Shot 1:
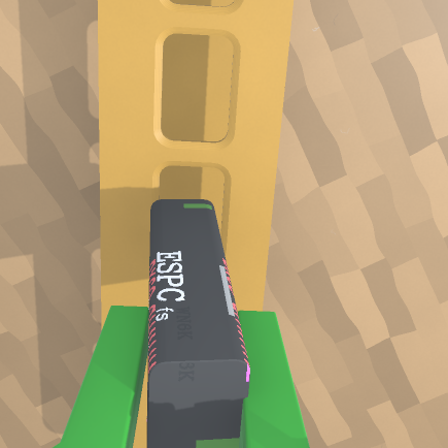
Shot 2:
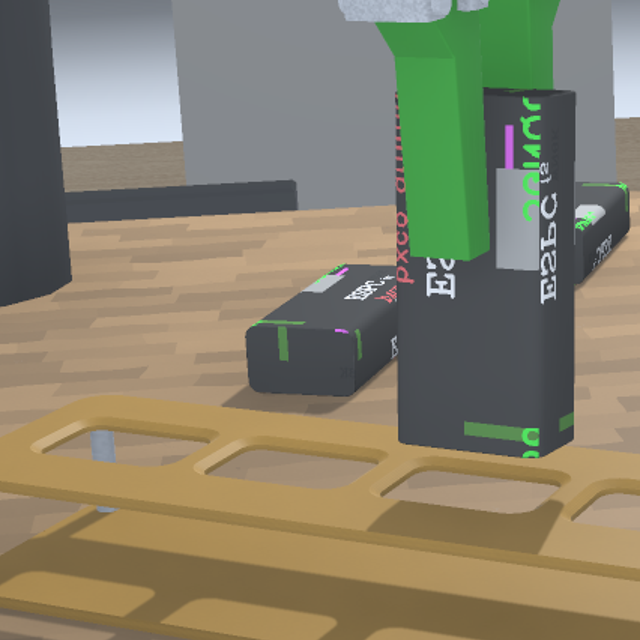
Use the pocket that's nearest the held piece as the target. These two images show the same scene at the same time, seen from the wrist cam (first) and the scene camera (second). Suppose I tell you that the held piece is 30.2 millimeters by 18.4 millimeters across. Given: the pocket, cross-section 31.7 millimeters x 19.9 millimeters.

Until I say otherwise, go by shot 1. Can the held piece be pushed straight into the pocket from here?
Not yet. Swing the held piece's tail end 6° left, pivoting on its tip. Shift the held piece 1.9 mm right and 4.9 mm closer to the camera. Then slide it straight in.
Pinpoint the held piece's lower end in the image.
x=181, y=245
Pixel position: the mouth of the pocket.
x=190, y=215
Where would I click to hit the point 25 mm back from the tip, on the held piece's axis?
x=185, y=296
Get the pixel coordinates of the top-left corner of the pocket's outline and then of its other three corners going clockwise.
x=159, y=166, x=225, y=169, x=219, y=261, x=156, y=258
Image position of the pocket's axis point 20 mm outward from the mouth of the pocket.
x=187, y=248
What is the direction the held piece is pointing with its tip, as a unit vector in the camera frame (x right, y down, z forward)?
[-0.12, -0.33, 0.93]
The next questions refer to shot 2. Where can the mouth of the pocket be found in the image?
x=470, y=483
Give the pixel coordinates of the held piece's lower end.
x=486, y=440
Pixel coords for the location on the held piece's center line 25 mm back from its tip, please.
x=486, y=309
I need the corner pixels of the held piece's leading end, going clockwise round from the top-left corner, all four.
x=391, y=443, x=437, y=421, x=579, y=437, x=538, y=460
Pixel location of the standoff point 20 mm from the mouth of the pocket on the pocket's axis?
x=465, y=383
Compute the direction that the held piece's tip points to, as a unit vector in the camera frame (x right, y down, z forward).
[-0.01, 0.99, 0.14]
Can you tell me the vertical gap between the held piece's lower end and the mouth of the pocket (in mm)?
10.0
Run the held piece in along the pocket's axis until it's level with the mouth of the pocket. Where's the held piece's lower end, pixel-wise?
x=488, y=490
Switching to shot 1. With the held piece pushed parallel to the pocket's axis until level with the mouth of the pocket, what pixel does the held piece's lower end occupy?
x=182, y=229
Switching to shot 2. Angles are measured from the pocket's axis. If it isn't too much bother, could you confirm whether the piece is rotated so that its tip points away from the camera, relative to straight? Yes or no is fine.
No
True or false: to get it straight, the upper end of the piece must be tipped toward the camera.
True
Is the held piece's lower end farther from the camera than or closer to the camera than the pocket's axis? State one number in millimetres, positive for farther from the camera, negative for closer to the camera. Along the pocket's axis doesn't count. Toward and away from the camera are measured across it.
-4.1
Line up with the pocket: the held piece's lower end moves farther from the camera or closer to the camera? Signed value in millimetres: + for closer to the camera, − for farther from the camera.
-4.1
